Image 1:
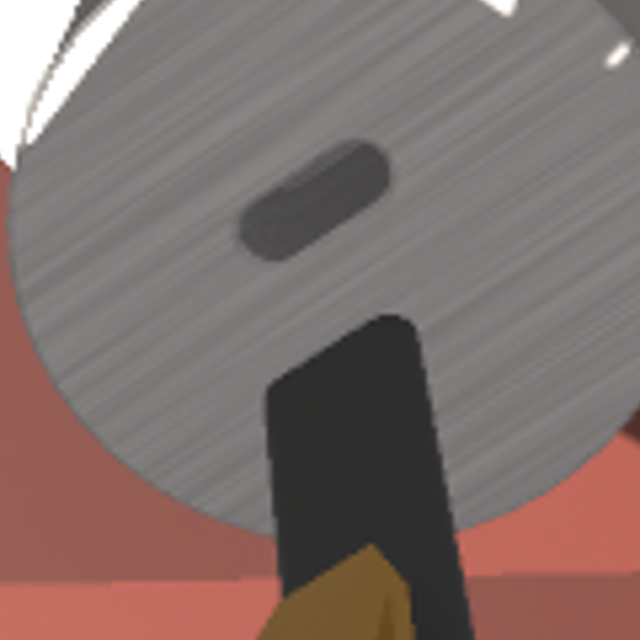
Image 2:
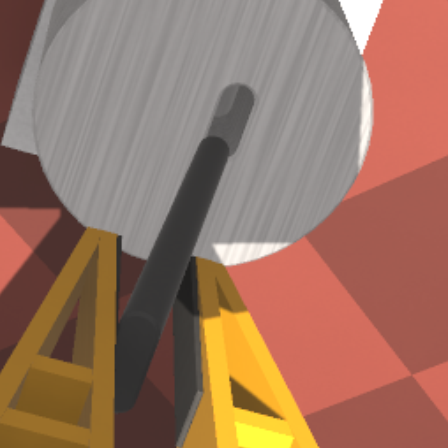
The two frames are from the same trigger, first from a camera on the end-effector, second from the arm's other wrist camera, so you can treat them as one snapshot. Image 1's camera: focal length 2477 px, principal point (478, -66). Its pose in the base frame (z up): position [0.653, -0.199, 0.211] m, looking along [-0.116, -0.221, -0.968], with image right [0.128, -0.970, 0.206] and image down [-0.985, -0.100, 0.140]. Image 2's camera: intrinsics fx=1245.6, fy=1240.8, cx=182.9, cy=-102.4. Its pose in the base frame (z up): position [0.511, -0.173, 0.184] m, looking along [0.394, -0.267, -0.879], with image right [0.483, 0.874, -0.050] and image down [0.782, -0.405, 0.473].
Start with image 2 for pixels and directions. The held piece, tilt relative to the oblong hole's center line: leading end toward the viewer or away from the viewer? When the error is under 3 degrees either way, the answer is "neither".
away
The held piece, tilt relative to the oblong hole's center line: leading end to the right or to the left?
right
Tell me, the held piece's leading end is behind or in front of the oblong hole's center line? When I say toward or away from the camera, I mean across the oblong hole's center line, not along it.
in front
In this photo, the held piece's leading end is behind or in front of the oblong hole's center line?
in front
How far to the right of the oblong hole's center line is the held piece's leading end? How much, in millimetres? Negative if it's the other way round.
-4.1
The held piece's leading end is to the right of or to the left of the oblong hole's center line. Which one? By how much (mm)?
left, 4.1 mm
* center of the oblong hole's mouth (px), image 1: (314, 205)
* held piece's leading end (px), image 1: (340, 367)
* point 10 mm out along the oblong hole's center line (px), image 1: (307, 261)
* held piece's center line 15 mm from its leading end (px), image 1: (361, 518)
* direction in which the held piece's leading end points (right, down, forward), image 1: [-0.13, -0.45, 0.88]
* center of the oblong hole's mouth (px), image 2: (229, 123)
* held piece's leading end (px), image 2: (205, 174)
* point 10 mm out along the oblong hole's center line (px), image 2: (233, 155)
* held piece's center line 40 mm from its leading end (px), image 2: (139, 333)
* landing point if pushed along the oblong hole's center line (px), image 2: (200, 113)
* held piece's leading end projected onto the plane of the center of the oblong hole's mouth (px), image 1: (349, 255)
